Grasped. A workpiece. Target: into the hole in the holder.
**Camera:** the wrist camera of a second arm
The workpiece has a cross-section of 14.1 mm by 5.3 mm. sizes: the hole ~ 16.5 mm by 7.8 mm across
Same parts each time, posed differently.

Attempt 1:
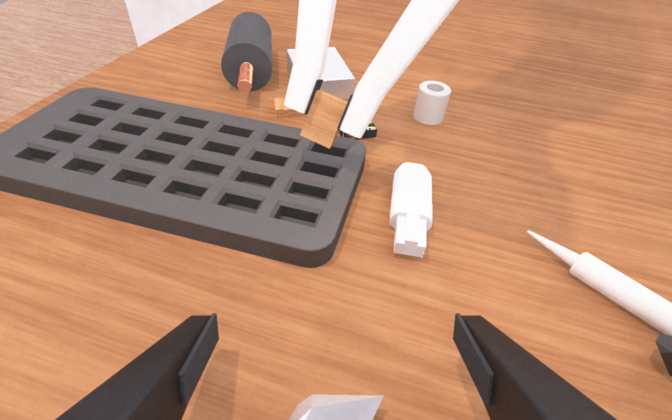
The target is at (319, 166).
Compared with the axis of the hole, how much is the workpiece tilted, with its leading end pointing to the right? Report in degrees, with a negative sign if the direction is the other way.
-19.2
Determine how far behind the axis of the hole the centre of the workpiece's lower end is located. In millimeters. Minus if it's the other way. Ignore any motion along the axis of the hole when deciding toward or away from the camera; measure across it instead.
0.5
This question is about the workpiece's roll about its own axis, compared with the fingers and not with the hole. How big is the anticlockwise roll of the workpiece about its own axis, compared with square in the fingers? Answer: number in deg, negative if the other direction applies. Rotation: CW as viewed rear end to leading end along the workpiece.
0.0
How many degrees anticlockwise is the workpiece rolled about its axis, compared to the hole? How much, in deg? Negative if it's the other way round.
0.0
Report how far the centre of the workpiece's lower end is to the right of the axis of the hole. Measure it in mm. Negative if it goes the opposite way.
-1.9
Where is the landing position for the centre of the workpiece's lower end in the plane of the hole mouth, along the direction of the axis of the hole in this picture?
(315, 165)
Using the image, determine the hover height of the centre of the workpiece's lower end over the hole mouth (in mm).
13.3

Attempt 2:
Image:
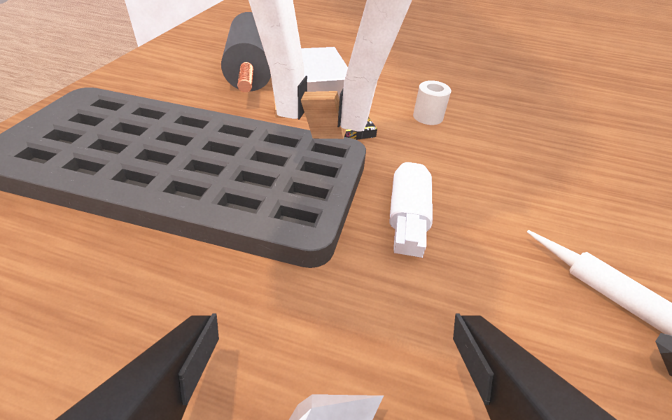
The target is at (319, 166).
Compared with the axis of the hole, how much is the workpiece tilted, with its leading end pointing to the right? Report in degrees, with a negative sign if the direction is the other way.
14.6
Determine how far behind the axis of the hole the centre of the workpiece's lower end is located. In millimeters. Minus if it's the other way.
2.2
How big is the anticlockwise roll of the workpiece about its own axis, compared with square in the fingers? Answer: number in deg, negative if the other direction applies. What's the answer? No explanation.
1.0
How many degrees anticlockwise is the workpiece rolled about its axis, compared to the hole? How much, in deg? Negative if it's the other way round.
0.0
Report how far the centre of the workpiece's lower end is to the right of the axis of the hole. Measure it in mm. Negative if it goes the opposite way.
4.0
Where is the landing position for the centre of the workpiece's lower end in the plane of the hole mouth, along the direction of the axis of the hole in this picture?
(328, 164)
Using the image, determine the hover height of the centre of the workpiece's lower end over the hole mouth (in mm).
15.8

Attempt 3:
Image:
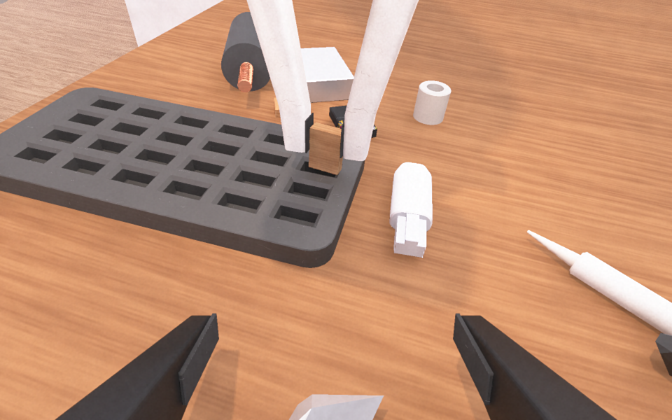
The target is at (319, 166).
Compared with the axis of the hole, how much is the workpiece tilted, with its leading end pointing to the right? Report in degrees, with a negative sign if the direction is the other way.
-0.8
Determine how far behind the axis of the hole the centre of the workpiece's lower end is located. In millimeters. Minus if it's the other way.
-1.5
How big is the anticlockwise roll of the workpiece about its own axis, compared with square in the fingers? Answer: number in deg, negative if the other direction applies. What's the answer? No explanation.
-6.8
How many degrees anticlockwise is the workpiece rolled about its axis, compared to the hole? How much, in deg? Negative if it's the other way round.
-6.7
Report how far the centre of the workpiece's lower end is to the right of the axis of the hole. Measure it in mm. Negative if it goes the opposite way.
2.7
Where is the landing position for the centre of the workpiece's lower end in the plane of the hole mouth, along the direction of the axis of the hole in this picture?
(325, 169)
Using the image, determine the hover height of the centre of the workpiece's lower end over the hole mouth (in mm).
0.3

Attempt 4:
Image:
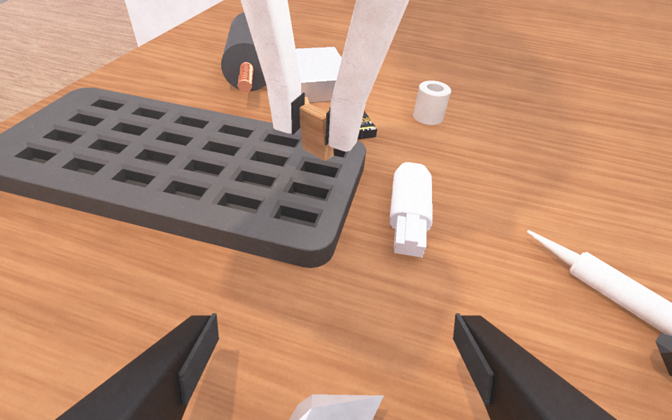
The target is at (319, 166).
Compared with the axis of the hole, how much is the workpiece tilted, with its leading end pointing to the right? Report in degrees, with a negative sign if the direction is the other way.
4.9
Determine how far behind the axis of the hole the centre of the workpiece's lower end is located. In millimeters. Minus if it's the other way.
-2.6
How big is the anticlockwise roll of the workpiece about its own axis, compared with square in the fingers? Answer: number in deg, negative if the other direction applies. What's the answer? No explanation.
-19.0
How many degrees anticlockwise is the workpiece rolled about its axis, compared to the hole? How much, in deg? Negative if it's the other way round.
-28.9
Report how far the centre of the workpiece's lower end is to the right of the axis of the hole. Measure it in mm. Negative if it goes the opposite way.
-0.8
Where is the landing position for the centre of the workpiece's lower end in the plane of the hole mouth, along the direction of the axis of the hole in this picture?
(317, 170)
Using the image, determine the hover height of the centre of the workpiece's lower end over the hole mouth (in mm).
9.5

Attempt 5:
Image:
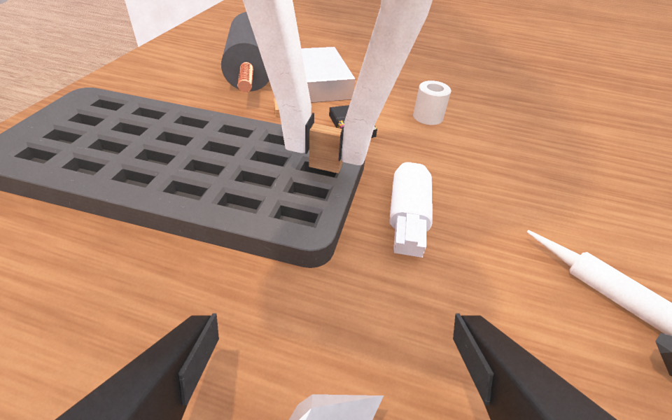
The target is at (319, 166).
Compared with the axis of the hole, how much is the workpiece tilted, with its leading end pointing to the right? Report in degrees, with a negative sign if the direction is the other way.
0.0
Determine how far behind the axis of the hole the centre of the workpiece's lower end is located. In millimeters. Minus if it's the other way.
-0.4
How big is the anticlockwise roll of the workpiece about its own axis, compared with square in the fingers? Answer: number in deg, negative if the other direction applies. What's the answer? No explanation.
0.0
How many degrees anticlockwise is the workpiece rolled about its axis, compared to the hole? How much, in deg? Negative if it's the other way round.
0.0
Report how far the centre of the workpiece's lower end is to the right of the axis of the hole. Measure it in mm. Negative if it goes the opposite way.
2.8
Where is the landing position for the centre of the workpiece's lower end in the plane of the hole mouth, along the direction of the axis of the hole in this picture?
(325, 167)
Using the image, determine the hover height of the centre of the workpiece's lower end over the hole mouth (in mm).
0.3

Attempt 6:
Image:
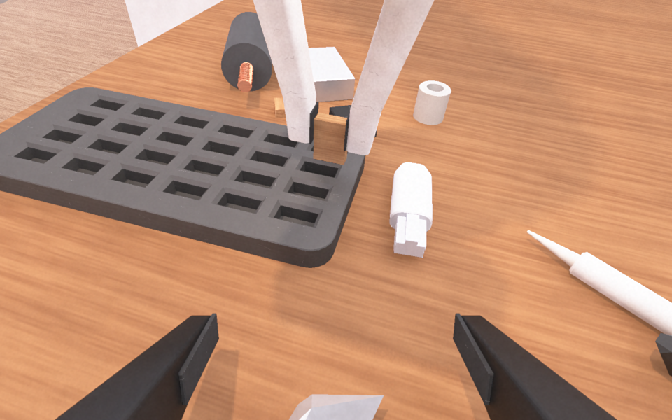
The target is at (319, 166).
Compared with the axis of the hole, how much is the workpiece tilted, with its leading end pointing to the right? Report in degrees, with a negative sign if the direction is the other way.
0.1
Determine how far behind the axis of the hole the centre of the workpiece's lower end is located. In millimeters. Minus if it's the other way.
-1.2
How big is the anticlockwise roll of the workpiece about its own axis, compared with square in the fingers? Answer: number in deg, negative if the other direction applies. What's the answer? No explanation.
0.0
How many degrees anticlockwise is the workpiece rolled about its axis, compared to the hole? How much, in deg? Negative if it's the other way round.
0.0
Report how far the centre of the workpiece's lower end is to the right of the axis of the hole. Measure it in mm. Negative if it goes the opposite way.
4.7
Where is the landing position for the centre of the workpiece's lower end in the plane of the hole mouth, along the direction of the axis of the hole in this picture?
(329, 168)
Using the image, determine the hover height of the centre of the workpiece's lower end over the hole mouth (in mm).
5.5

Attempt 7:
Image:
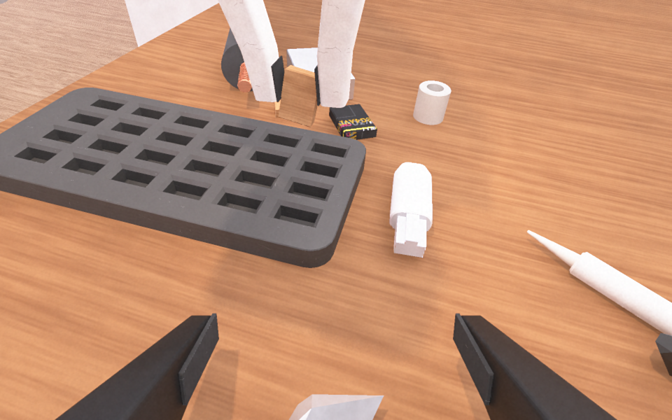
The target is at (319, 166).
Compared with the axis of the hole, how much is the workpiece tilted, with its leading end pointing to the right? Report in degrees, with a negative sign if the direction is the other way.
-9.5
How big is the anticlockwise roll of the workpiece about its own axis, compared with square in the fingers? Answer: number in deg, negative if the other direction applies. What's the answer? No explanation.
1.5
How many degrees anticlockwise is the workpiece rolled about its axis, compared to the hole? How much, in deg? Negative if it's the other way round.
0.0
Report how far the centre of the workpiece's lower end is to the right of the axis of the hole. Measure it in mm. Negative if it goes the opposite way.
-10.2
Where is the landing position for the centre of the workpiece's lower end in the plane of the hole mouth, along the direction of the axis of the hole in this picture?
(297, 166)
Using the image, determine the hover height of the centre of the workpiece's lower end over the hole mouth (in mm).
23.8

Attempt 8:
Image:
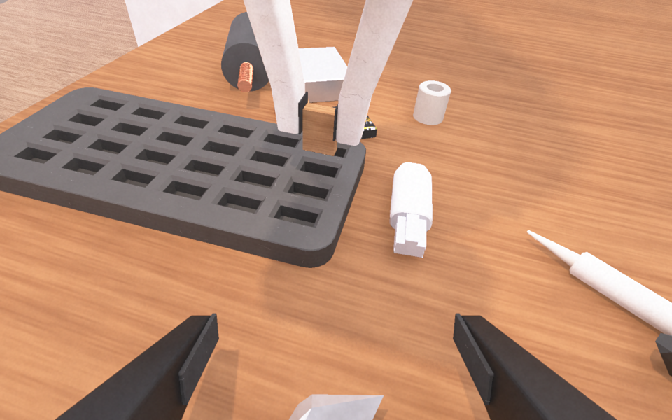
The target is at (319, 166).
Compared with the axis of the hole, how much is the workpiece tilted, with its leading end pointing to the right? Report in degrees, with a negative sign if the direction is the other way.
0.0
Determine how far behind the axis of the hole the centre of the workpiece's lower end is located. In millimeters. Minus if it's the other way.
0.0
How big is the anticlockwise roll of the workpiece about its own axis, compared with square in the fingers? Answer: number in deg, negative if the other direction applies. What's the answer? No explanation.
0.0
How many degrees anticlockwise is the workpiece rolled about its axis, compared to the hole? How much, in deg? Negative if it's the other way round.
0.0
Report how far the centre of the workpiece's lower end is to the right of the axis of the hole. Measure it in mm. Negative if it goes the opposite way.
0.0
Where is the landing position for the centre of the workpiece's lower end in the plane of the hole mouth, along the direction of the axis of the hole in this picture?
(319, 166)
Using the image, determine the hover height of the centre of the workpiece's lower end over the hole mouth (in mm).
9.2
